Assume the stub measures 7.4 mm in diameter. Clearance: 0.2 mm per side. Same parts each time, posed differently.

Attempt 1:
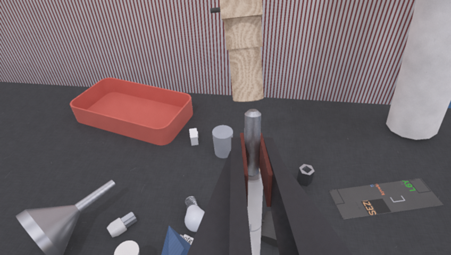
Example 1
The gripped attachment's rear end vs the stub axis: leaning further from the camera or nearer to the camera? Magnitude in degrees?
9° further

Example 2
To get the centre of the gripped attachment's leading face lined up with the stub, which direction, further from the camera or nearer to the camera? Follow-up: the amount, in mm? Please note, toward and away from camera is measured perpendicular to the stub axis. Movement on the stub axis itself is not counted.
3 mm nearer

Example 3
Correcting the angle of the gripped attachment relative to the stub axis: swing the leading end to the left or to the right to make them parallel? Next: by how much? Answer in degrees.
5° left

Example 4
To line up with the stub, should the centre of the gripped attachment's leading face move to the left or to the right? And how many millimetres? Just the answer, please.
2 mm right
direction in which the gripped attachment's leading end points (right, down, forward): [0.09, 0.97, 0.24]

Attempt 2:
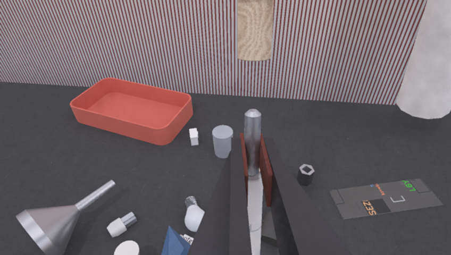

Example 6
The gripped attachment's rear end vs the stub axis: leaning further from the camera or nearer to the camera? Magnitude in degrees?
0°

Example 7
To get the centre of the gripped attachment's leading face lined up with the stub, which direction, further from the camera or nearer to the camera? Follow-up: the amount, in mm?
0 mm

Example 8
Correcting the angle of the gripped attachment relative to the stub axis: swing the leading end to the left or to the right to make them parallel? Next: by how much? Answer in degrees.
0°

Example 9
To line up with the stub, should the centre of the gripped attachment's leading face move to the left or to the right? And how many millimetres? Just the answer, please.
0 mm
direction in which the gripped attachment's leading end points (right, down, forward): [0.02, 0.91, 0.40]

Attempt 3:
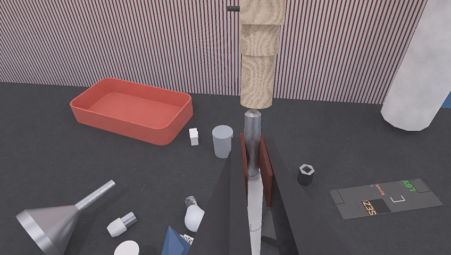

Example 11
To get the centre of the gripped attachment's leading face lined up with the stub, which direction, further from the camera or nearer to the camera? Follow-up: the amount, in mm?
1 mm nearer

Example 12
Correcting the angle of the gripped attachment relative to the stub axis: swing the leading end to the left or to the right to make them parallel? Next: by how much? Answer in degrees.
1° right

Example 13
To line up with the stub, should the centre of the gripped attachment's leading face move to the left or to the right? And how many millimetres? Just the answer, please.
1 mm left
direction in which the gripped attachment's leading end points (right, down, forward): [-0.01, 0.91, 0.40]

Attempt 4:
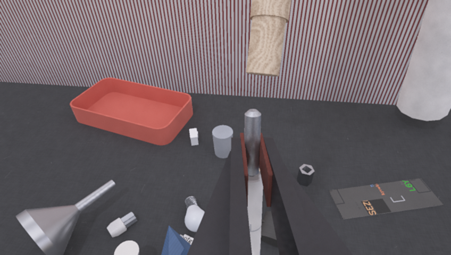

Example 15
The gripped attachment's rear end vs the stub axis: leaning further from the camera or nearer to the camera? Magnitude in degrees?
16° further

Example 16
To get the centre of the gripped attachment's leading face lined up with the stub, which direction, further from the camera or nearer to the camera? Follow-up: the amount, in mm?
0 mm

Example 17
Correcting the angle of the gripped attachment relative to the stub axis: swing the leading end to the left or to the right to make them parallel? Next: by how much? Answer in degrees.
5° right

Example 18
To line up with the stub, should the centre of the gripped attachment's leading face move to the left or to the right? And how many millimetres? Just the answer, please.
4 mm left
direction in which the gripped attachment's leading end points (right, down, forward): [-0.11, 0.98, 0.14]

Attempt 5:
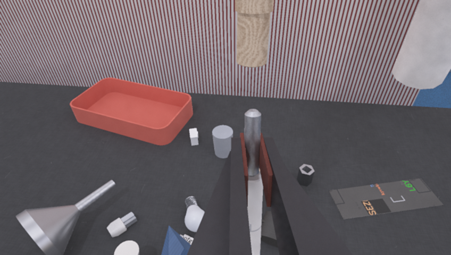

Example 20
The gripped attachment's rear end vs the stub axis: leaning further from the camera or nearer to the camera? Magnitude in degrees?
9° nearer

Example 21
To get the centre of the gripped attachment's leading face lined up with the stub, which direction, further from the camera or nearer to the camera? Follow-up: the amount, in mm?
11 mm nearer

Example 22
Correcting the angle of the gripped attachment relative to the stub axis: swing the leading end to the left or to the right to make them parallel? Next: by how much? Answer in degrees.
2° right

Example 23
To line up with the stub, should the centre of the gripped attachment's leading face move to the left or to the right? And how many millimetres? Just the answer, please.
1 mm right
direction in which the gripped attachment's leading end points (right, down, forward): [0.00, 0.84, 0.54]

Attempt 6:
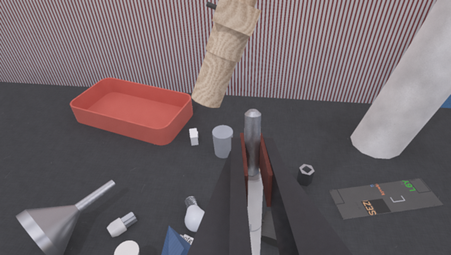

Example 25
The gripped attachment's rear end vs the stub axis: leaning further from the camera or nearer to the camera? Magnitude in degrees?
2° further

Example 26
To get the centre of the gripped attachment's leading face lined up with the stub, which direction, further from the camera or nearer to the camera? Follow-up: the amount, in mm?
4 mm nearer

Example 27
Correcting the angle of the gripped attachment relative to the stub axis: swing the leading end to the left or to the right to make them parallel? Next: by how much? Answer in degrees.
22° right

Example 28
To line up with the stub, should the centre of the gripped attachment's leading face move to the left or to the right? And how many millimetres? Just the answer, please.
21 mm right
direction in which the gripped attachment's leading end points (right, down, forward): [-0.35, 0.87, 0.35]

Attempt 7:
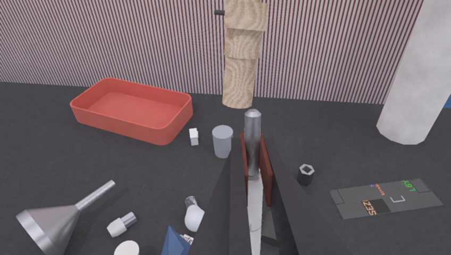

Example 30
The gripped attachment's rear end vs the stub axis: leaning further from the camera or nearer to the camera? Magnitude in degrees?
1° further

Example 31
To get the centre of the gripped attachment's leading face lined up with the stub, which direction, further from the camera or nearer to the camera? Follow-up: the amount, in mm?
7 mm nearer

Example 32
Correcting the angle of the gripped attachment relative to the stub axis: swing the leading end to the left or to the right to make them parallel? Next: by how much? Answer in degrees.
5° right

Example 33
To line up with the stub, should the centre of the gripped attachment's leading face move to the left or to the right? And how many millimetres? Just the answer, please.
7 mm right
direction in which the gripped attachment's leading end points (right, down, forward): [-0.08, 0.91, 0.40]

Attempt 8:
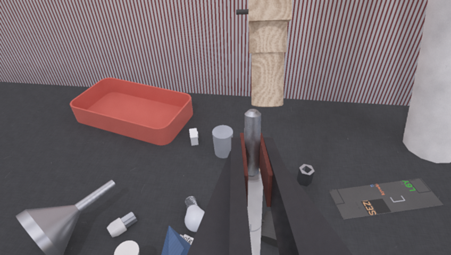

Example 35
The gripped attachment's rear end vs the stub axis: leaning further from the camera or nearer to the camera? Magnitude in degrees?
11° further

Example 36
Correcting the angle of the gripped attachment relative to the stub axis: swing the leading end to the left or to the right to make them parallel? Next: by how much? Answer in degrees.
2° left

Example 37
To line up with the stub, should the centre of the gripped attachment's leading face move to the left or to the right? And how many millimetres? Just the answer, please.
6 mm left
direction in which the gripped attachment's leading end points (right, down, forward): [0.02, 0.97, 0.22]
